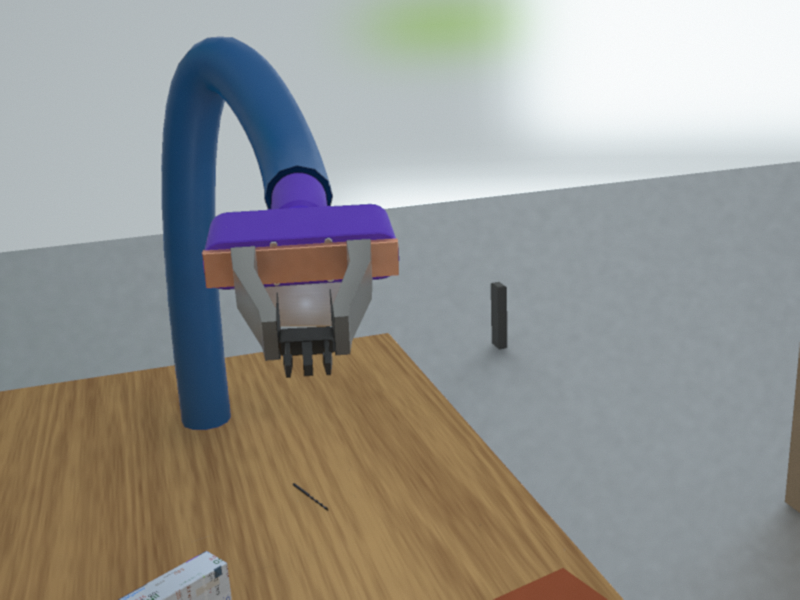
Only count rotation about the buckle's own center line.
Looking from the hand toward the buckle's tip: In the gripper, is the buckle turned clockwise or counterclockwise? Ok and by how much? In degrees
1 degree counterclockwise
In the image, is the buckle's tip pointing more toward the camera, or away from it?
toward
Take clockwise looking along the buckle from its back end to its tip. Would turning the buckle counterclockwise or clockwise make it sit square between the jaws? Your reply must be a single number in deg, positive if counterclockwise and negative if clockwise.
-1
